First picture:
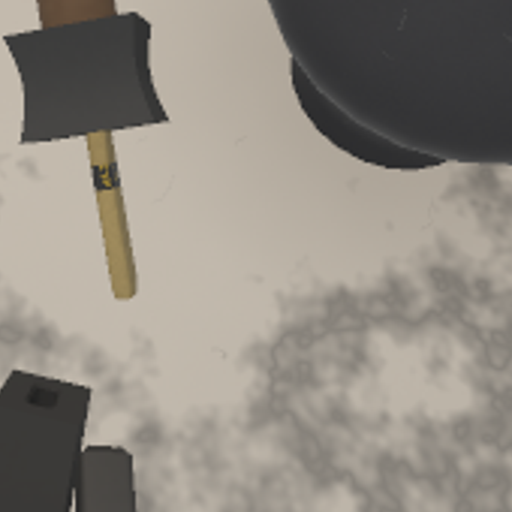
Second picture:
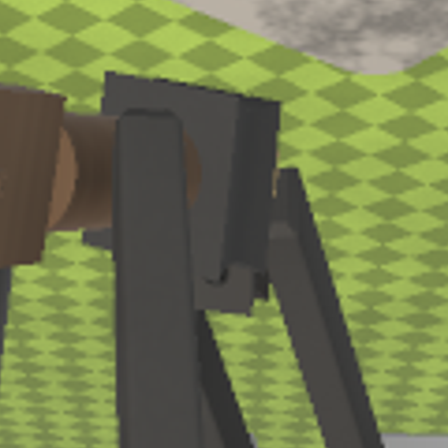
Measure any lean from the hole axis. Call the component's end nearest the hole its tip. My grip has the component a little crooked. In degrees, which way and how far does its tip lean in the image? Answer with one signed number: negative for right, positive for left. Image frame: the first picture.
-20°
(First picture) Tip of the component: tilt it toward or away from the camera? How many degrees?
Away, 4°
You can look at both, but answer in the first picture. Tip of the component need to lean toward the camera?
No
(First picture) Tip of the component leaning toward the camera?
Yes
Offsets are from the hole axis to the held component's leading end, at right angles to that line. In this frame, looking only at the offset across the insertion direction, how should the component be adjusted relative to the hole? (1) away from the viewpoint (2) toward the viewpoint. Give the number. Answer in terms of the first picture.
2
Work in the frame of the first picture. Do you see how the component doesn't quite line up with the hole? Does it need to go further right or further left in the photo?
It needs to go further left.
